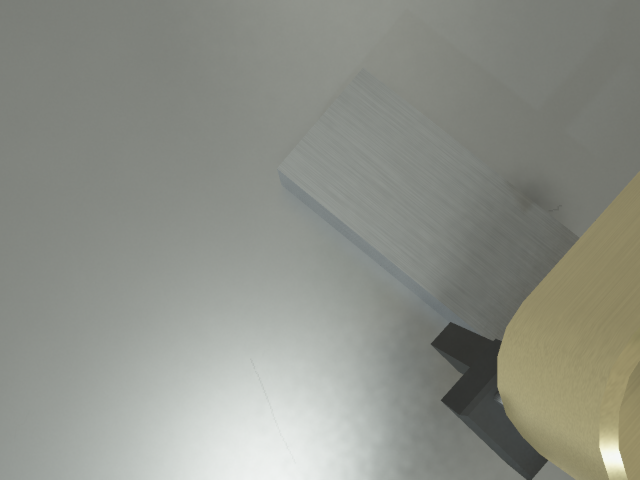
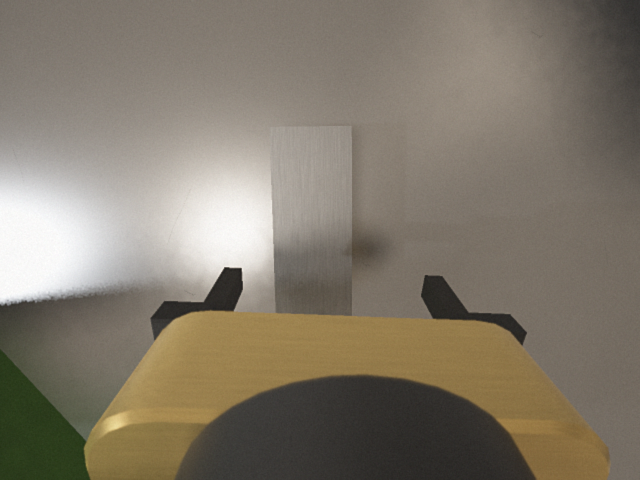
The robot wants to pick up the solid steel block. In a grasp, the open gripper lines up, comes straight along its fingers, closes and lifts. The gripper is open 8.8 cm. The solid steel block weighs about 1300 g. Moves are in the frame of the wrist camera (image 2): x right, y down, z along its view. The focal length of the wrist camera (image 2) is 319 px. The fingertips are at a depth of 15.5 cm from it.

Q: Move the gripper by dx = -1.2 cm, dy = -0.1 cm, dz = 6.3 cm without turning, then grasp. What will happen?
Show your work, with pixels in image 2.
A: Open fingertips: [247, 265] and [375, 270]
Their height above the table: 0.9 cm
Way in: clear.
The fingers overlap it by 2.1 cm from their tips.
Width at the pads: 4.8 cm
Once gripped, the pads press on it head-on.
Weight: about 1300 g
Center of mass: [312, 225]
That's more twist than the pads can resist.
Answer: It swings in the fingers, since they grip too far from its center of mass.
